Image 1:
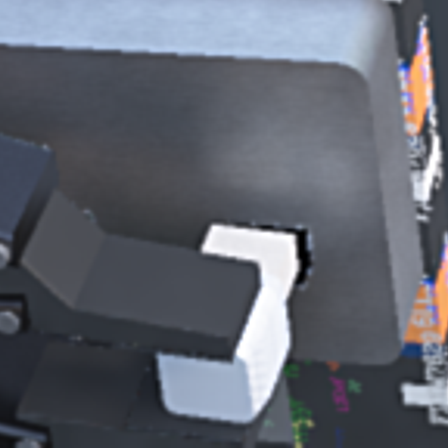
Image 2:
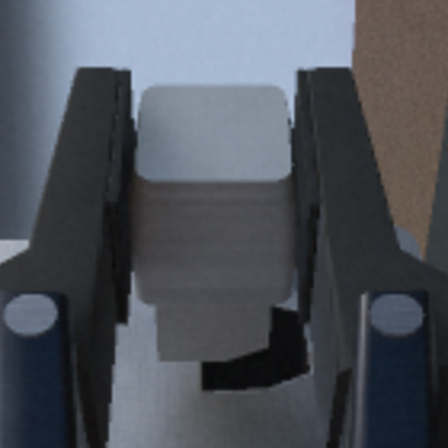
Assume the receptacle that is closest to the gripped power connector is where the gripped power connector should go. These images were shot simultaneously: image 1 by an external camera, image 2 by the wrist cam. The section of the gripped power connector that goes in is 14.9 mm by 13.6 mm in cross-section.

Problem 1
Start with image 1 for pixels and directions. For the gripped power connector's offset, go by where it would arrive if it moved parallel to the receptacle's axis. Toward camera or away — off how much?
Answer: 4.6 mm toward the camera.

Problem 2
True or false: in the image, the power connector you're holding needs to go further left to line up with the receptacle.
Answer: False

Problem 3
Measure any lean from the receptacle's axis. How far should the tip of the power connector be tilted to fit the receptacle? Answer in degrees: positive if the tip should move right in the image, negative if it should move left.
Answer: -2°

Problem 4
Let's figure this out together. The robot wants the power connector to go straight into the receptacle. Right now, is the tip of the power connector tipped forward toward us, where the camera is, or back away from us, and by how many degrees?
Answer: Forward toward us, 3 degrees.

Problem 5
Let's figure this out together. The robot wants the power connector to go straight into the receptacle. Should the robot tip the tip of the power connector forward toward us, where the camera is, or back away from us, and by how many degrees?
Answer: Back away from us, 3 degrees.

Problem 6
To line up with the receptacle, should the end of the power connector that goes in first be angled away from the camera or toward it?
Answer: away
